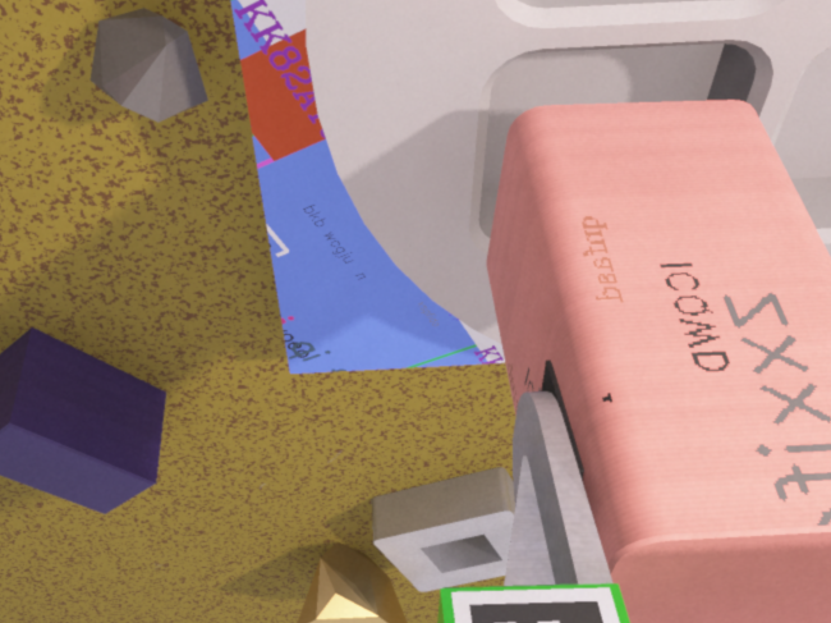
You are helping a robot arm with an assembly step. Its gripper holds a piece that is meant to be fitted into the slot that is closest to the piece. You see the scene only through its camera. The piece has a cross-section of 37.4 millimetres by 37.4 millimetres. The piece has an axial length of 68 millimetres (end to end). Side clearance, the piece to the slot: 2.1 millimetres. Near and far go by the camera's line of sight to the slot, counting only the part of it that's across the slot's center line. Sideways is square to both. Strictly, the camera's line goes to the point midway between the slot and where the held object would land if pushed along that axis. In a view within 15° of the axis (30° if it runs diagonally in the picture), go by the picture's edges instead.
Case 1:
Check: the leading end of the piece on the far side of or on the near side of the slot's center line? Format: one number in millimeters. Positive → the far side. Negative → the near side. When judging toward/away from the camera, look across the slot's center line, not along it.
-1.6

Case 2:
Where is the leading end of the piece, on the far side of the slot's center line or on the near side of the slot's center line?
Near side

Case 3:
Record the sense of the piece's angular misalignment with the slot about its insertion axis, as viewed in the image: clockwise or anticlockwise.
clockwise

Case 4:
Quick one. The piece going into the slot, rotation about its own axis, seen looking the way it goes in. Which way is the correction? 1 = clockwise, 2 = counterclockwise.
2

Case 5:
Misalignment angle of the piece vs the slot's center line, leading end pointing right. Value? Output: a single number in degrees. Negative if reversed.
-1

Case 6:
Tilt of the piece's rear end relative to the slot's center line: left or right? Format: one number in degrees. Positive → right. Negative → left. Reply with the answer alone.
1

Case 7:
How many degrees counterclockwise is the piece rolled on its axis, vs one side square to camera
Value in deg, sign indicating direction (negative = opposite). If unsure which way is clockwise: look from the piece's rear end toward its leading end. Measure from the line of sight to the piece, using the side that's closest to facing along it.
-25

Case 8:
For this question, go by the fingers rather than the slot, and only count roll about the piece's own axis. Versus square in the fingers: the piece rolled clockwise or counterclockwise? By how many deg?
0 deg

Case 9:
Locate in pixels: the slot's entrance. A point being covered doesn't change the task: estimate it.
(609, 162)

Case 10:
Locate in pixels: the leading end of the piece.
(611, 196)

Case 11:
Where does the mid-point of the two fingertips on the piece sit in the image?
(682, 417)

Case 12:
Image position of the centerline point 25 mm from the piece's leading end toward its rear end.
(650, 315)

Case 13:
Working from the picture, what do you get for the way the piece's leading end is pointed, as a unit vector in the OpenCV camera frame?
[-0.07, -0.78, 0.62]

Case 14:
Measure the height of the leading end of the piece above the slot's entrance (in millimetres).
9.2 mm

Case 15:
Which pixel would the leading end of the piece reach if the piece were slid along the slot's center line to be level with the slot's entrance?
(599, 158)
